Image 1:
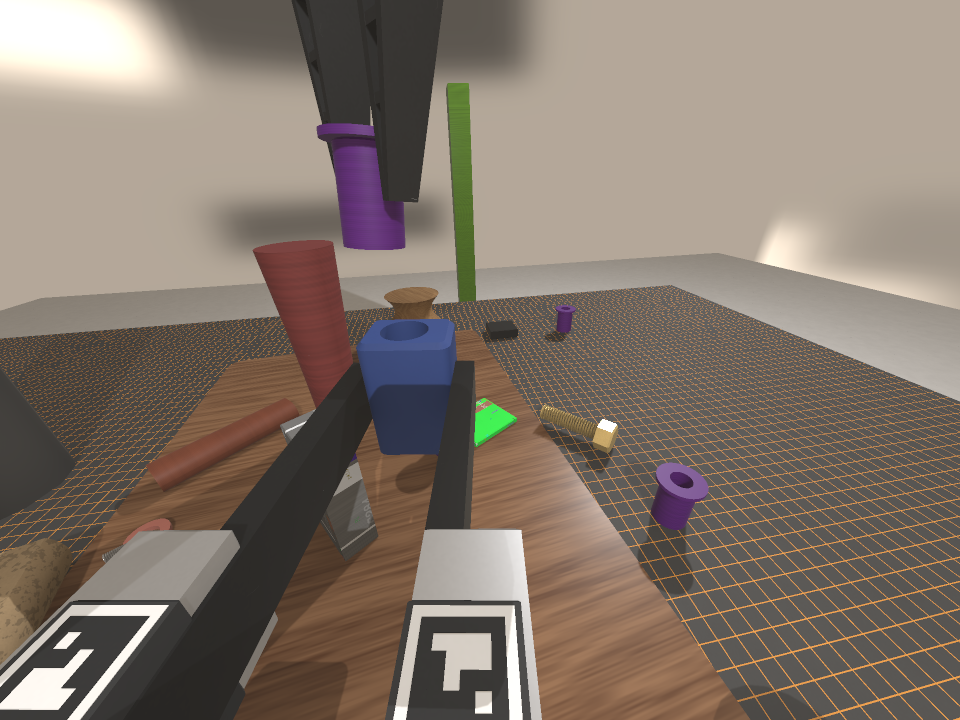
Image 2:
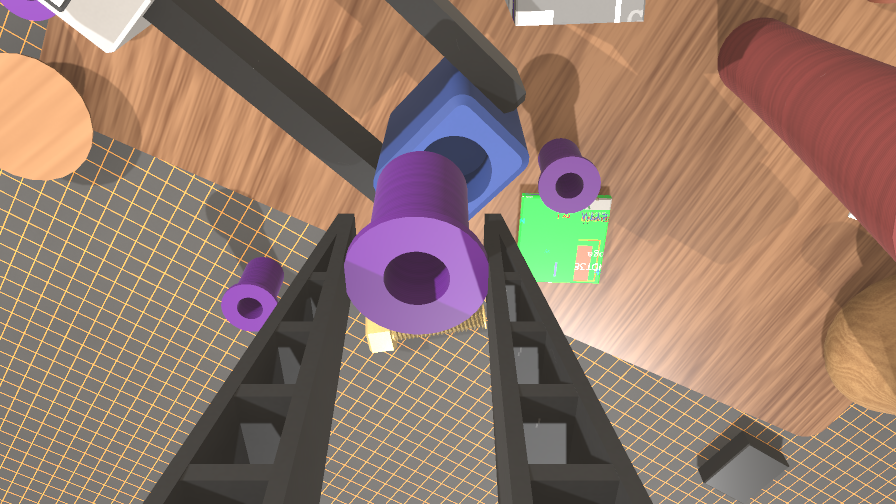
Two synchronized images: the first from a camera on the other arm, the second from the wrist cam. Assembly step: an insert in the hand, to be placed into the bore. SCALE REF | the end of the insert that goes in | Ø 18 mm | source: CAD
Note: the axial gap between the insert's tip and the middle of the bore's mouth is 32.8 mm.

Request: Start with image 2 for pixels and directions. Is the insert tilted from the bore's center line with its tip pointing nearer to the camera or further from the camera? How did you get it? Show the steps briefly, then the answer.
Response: Tip at (421, 191)
20 mm back along its center line: (418, 249)
If it were straight, that would be at (417, 238)
The difference has a component of 11.0 px further from the camera
At about 5.07 px/mm, that's 11.0 / 5.07 = 2.2 mm
Its rear end leans asin(2.2 / 20) = 6° that way, so its tip points nearer to the camera
So: Nearer

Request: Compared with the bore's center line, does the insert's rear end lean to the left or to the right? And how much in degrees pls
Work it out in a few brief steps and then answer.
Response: Tip at (421, 191)
20 mm back along its center line: (418, 249)
If it were straight, that would be at (417, 238)
The difference has a component of 1.3 px to the right
At about 5.75 px/mm, that's 1.3 / 5.75 = 0.2 mm
Its rear end leans asin(0.2 / 20) = 1° that way, so its tip points to the left
So: 1° right

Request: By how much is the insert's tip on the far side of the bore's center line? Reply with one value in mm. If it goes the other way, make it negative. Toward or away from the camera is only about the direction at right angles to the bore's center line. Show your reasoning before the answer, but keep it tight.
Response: Image 2: tip at (421, 191), bore at (454, 171)
Image 1: tip at (375, 246), bore at (404, 330)
Let g be the gap along the axis, d the offset away from image 2's camera, and s the offset to the right in image 2
s ≈ -6.9 mm
In image 2 it looks 4.0 mm out along the axis: 0.38 g + 0.92 d + 0.05 s = 4.0
In image 1 it looks 26.2 mm out along the axis: 0.92 g + 0.17 d + 0.35 s = 26.2
Solving: g = 32.7 mm, d = -8.8 mm
So: -8.8

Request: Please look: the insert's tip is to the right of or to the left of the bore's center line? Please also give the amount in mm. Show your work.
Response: Tip at (421, 191), bore at (454, 171)
Gap along the axis ≈ 32.8 mm
Pushed straight in, it lands at (427, 135)
Its miss has a component of 28.6 px to the left
Scale that way ≈ 4.14 px/mm
Offset = 28.6 / 4.14 = 6.9 mm
So: 6.9 mm left
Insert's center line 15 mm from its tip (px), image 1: (370, 190)
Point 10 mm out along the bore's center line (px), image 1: (400, 305)
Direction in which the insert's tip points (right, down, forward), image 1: [-0.05, 0.91, 0.42]
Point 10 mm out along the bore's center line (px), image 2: (454, 188)
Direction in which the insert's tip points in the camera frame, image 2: [0.00, -0.57, 0.82]
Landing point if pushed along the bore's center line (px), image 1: (392, 343)

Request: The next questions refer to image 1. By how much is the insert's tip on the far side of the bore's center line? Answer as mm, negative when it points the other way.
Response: -10.0

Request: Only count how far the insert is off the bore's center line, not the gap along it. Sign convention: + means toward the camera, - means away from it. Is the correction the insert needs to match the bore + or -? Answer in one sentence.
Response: The correction is -.
